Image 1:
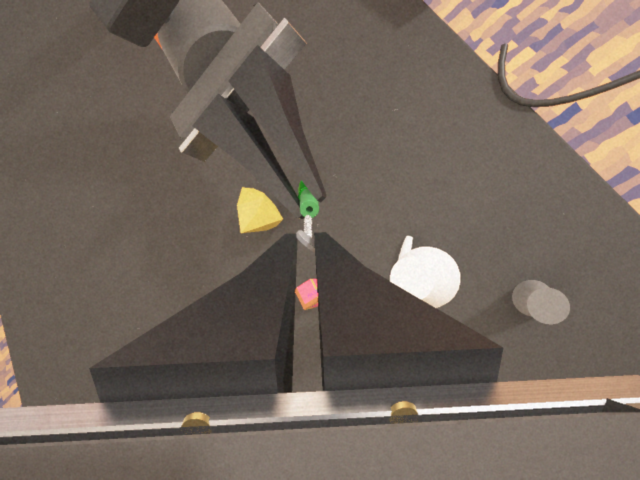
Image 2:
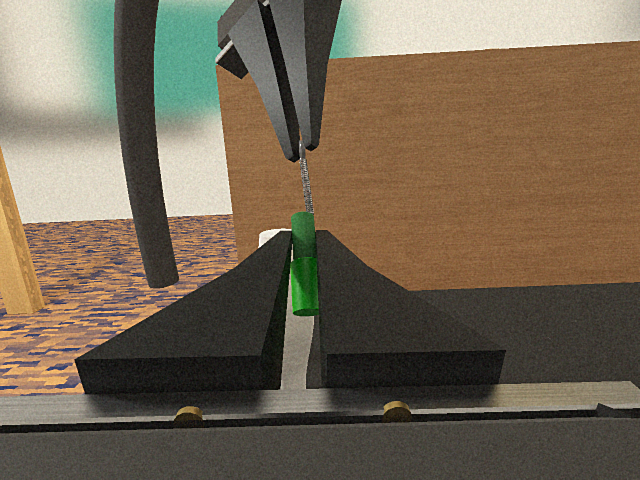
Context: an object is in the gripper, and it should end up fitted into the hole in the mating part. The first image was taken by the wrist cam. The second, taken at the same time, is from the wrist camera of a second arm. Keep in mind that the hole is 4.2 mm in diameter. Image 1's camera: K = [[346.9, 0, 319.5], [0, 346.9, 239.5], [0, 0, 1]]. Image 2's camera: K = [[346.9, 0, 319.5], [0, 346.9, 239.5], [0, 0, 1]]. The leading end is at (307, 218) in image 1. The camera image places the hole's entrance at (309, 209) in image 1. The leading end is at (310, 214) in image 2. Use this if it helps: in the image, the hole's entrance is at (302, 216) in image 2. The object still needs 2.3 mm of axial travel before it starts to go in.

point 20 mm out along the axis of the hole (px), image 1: (309, 222)
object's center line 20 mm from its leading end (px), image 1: (308, 229)
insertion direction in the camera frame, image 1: [-0.04, -0.42, 0.91]
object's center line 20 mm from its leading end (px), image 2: (305, 180)
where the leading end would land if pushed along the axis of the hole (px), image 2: (310, 218)
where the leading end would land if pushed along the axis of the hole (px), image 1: (307, 217)
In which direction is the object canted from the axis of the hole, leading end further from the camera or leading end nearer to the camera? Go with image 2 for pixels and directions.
further
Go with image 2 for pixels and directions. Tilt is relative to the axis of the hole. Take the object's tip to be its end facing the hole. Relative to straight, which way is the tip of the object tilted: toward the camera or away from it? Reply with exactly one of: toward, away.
away
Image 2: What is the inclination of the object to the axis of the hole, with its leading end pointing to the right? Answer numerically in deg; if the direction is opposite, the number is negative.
3
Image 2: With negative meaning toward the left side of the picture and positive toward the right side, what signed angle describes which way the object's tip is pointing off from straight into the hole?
+3°
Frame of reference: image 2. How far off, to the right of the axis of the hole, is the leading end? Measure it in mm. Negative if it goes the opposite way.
4
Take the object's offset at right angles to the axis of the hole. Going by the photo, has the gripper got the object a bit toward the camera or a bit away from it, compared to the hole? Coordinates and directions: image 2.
A bit away from the camera, 3 mm.
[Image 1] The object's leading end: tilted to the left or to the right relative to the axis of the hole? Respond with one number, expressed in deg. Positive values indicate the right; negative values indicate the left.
0
